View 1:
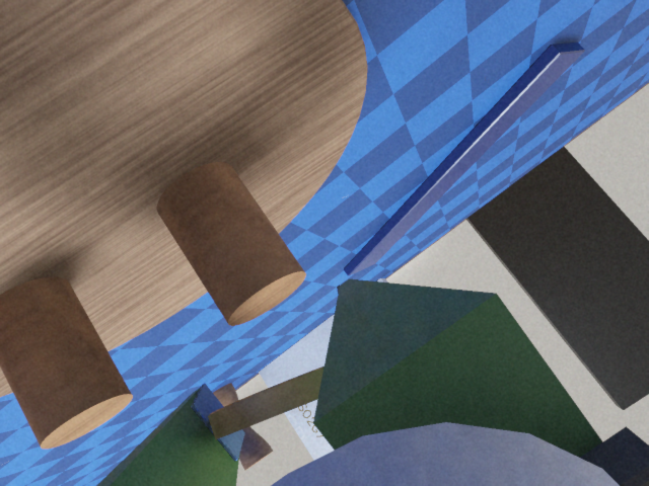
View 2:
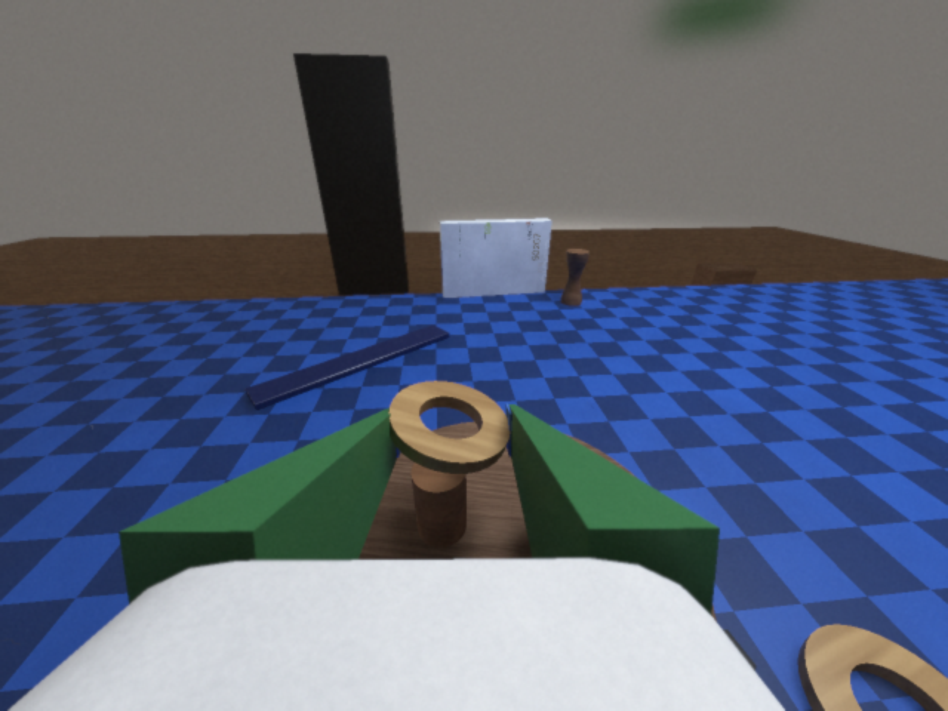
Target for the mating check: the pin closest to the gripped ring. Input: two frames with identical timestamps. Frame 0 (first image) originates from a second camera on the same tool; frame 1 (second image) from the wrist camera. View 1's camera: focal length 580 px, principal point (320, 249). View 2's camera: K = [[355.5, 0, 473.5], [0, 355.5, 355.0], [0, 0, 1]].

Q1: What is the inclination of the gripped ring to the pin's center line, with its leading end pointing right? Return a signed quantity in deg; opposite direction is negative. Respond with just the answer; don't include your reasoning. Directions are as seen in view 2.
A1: -13.2

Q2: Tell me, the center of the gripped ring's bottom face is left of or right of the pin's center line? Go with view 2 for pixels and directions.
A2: right

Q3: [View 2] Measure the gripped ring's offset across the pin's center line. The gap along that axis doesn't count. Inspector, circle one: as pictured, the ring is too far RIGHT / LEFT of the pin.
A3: Right

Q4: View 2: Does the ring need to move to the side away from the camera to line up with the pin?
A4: No

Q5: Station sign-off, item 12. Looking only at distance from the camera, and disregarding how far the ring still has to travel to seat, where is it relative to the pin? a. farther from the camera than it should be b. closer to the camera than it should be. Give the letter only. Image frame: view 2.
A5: a
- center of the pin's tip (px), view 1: (267, 299)
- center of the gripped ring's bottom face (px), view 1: (301, 379)
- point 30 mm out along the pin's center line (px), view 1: (336, 402)
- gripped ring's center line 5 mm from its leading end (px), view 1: (308, 399)
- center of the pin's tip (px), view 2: (438, 469)
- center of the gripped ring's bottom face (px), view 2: (448, 427)
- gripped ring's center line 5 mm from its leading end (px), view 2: (450, 417)
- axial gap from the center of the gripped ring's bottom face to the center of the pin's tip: 20.5 mm
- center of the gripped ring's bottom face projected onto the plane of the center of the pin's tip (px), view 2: (450, 465)
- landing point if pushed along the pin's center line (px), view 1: (256, 310)

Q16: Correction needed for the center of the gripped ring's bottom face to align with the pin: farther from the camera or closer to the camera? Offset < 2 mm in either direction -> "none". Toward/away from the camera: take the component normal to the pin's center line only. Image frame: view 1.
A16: closer

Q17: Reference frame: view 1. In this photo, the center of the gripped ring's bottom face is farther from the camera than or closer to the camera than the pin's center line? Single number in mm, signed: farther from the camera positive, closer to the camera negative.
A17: 3.5
